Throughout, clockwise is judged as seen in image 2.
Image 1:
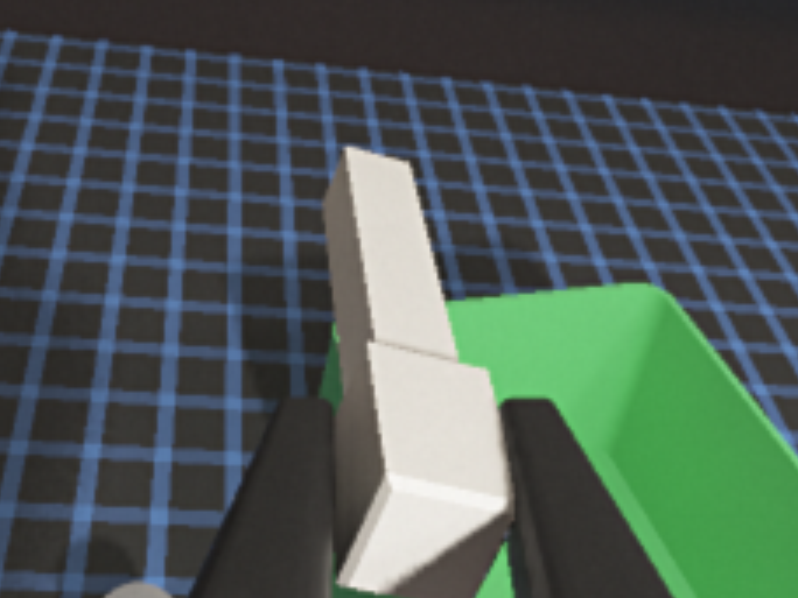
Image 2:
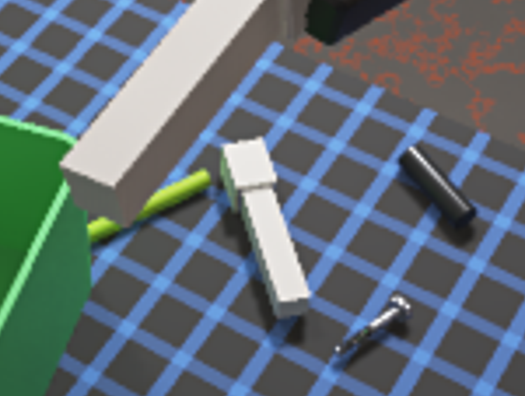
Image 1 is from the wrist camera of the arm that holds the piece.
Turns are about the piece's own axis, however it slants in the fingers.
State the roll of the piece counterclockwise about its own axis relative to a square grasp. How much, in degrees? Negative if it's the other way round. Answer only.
+20
